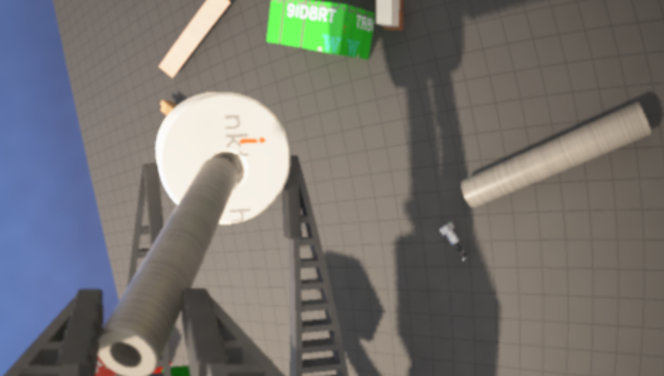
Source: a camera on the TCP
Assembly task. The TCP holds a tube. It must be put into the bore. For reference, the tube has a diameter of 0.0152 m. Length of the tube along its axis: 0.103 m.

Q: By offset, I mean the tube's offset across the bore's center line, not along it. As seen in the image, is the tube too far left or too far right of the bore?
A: Too far left
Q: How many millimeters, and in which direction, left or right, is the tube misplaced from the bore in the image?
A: 5 mm, left
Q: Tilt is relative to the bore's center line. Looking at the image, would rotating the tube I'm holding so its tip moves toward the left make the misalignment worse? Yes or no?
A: No
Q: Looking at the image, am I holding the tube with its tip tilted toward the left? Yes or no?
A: No
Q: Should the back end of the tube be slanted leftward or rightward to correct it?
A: It should be slanted rightward.
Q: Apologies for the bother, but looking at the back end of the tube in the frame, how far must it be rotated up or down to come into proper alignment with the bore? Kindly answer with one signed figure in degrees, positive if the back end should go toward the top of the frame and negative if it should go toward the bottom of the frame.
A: +15°
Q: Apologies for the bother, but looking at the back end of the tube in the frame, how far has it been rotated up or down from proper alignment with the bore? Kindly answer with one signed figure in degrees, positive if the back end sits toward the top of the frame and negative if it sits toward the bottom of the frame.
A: -15°
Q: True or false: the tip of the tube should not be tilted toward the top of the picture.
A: True
